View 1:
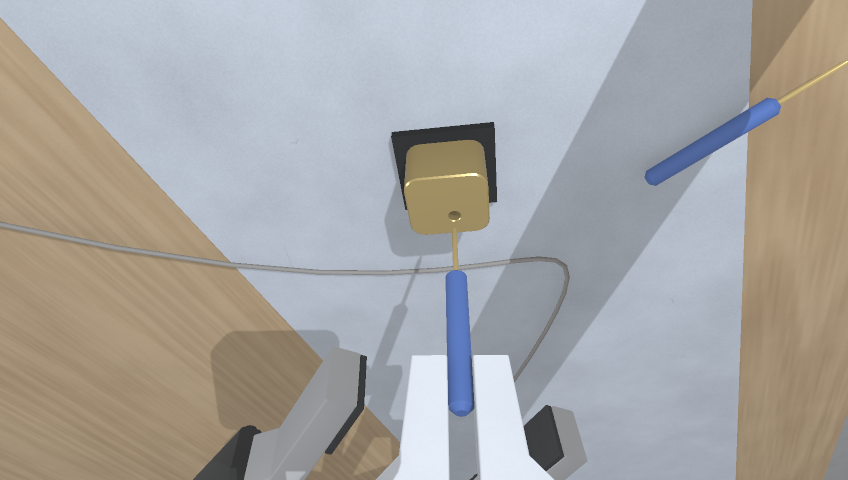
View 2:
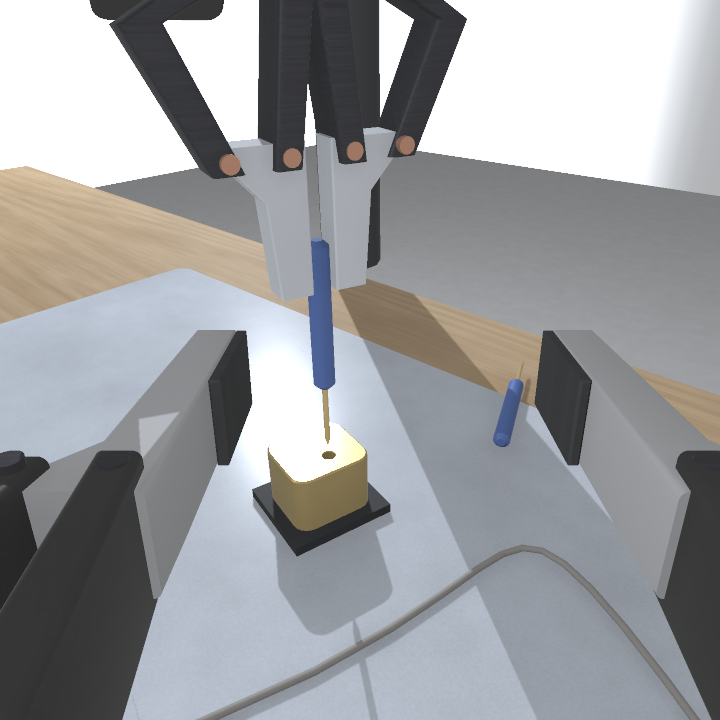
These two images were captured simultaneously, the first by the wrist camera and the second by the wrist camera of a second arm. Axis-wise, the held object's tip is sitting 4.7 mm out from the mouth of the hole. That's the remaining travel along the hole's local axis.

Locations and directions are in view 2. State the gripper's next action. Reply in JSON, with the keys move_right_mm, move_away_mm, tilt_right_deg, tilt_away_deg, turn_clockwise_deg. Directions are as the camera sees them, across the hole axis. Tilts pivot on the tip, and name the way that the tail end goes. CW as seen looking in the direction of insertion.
{"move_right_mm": 0.1, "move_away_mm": 0.5, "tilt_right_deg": 0, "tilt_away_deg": 0, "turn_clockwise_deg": 0}
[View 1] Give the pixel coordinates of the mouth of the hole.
(454, 216)
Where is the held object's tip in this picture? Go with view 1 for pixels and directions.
(454, 226)
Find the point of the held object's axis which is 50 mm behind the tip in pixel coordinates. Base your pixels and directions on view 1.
(458, 348)
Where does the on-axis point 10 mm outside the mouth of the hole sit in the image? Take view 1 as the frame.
(455, 235)
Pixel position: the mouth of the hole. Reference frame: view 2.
(328, 455)
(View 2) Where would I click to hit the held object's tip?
(327, 444)
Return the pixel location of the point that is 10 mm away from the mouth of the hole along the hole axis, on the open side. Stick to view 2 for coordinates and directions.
(327, 430)
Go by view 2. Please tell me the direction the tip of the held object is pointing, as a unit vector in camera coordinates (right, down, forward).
[0.01, 0.87, 0.49]
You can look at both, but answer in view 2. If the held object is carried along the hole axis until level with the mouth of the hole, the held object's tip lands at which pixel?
(328, 456)
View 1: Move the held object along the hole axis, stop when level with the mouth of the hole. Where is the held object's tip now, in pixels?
(453, 217)
